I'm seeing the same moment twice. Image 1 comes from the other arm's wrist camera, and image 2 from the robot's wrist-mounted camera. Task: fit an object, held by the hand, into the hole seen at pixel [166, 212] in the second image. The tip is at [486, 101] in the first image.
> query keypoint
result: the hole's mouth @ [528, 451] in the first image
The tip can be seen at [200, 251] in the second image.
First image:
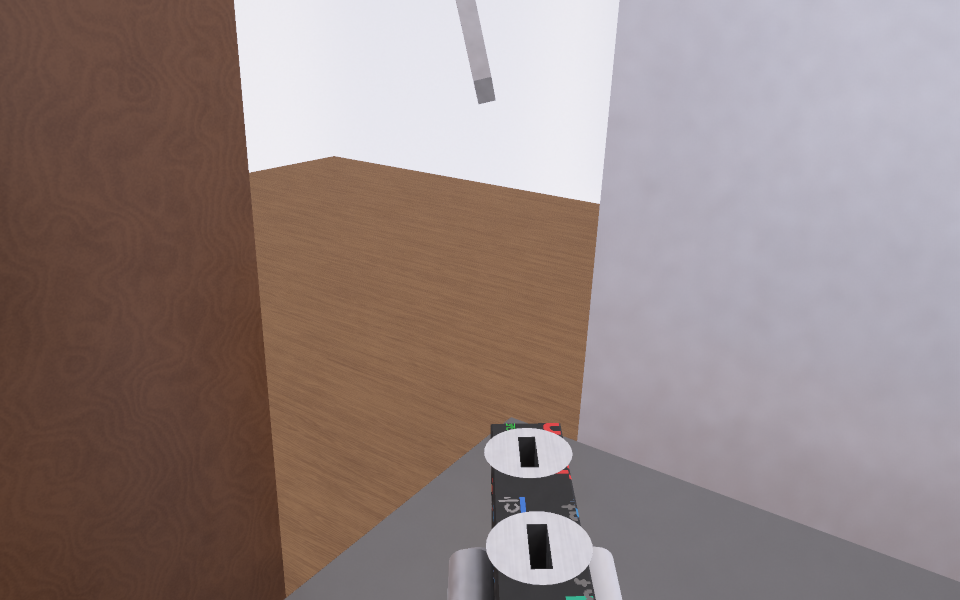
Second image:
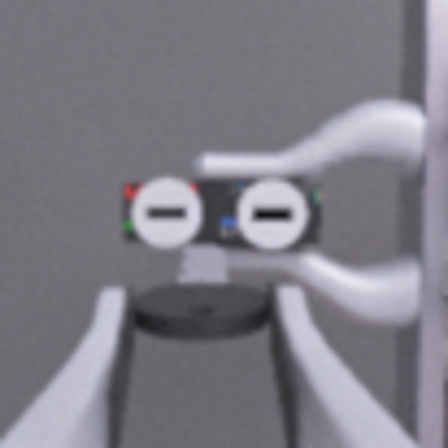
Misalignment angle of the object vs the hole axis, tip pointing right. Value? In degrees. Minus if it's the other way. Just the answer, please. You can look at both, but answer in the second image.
0
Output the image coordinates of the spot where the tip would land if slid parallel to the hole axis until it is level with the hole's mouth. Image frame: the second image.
[201, 243]
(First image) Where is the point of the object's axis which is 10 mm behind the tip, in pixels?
[467, 13]
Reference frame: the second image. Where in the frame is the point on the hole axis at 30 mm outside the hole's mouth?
[161, 213]
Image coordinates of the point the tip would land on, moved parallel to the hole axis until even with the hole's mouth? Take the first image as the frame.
[490, 479]
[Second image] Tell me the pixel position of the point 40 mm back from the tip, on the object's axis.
[201, 322]
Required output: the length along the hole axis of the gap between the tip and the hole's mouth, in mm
54 mm
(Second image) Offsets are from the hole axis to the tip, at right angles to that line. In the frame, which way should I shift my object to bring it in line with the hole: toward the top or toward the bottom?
top
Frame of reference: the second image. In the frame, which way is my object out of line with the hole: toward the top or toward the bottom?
bottom
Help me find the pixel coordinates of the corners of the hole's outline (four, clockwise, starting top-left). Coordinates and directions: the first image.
[517, 437], [535, 436], [539, 467], [520, 467]
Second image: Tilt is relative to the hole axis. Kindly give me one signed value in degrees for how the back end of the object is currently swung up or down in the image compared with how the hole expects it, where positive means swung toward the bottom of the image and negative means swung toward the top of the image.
+12°
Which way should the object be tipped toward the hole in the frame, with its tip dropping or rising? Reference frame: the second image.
dropping
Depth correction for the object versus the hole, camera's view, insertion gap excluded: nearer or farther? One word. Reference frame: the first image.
farther
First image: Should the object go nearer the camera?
No
